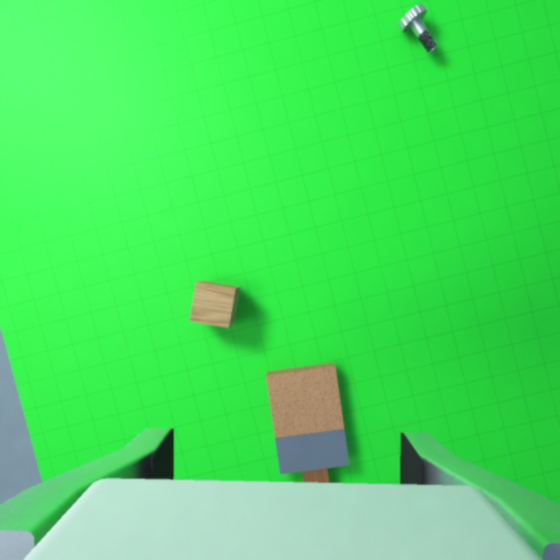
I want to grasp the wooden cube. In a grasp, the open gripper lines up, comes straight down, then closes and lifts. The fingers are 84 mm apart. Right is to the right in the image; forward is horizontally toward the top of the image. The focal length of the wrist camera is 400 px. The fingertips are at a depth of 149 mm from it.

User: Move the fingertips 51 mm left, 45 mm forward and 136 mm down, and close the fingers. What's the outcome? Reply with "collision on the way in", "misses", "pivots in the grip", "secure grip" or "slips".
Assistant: secure grip
